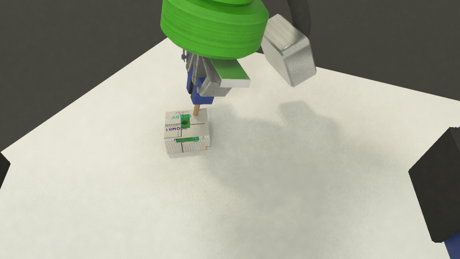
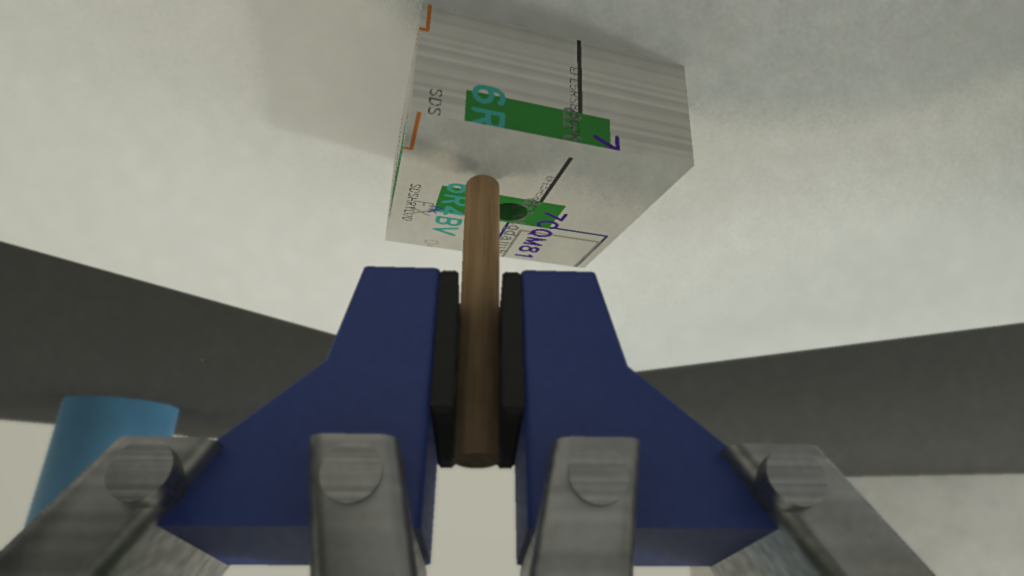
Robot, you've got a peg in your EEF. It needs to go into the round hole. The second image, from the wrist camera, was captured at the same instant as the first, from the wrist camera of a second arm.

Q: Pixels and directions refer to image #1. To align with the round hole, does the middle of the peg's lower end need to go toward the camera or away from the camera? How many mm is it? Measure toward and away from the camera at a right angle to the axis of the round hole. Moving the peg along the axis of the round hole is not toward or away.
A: toward, 5.7 mm
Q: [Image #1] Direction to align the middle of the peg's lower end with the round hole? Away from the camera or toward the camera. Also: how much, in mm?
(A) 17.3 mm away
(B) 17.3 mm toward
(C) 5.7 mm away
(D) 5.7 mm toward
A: D
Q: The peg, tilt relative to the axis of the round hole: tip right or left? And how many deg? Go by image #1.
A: left, 15°
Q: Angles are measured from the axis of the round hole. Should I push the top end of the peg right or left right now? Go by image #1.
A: Left
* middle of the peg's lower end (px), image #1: (195, 114)
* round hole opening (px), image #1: (184, 122)
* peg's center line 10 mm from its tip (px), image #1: (197, 105)
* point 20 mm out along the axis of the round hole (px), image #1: (181, 103)
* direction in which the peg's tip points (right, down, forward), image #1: [-0.22, 0.77, 0.59]
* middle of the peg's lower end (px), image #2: (482, 187)
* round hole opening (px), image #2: (509, 211)
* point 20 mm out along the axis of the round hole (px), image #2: (505, 343)
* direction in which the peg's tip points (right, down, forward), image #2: [-0.01, -0.81, 0.58]
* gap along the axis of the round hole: 2.2 mm
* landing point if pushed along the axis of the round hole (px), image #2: (483, 172)
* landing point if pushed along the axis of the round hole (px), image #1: (195, 116)
